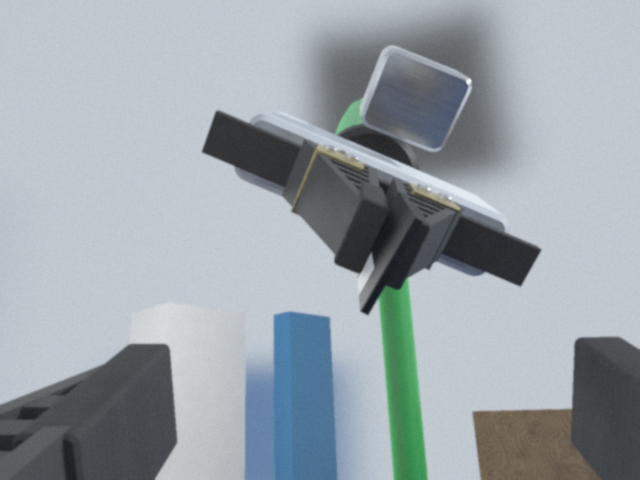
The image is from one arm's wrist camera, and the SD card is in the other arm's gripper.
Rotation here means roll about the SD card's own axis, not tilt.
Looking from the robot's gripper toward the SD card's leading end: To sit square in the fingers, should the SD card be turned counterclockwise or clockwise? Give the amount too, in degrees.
Clockwise, 4°
